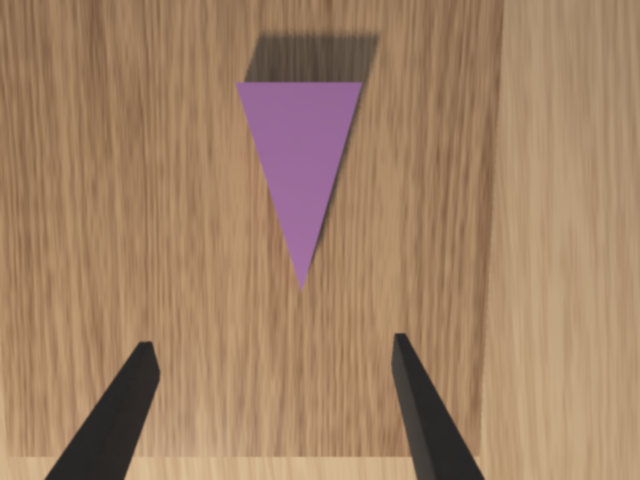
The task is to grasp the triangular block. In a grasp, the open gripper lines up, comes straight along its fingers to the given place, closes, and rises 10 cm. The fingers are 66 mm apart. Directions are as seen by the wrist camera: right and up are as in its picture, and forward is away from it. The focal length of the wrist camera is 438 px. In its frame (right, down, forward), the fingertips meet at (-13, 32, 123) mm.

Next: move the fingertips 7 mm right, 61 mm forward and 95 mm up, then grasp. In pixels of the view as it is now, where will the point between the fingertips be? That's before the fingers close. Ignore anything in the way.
(305, 90)

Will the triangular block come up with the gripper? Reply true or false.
false
